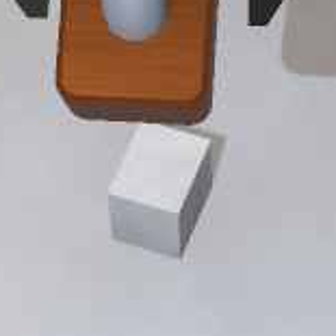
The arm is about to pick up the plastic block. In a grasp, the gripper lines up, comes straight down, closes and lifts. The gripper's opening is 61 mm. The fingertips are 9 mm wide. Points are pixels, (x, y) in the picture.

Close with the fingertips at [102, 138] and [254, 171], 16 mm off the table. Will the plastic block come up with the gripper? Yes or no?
Yes
